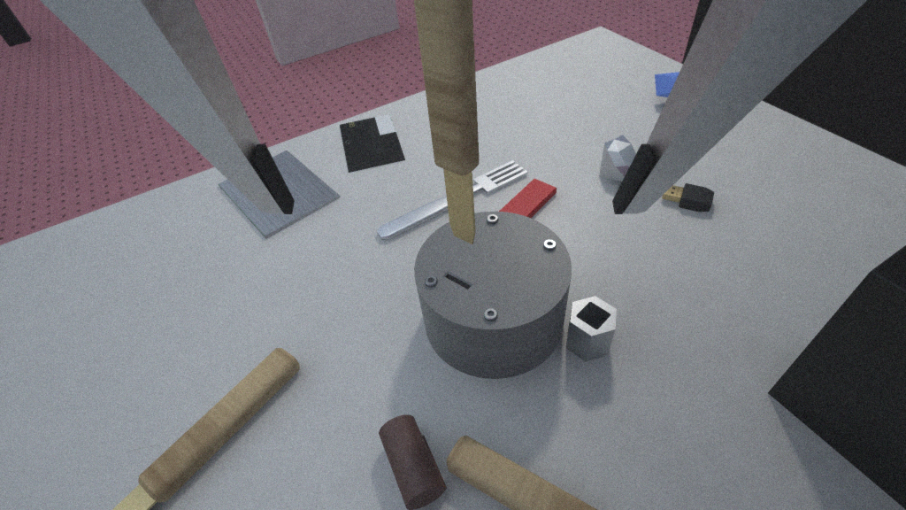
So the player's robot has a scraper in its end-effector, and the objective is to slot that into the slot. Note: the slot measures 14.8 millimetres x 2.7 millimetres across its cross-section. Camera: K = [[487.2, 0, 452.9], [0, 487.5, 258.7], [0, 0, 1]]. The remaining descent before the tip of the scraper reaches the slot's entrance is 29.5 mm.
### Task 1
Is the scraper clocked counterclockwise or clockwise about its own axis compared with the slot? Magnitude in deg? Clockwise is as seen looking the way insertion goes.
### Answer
counterclockwise, 1°
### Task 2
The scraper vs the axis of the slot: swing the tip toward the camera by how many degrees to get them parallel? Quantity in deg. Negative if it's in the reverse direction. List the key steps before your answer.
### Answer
If it were straight, the scraper would be seen about 45° from end-on
It's seen about 44° from end-on
Its rear end leans 45 - 44 = 1° toward the camera, so its tip points away from the camera
Answer: 1
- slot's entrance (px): (457, 280)
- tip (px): (463, 239)
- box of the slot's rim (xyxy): [444, 272, 471, 288]
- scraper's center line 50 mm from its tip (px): (455, 149)
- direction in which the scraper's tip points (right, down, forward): [0.08, 0.66, 0.74]
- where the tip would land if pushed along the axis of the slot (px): (467, 280)
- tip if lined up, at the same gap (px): (453, 239)
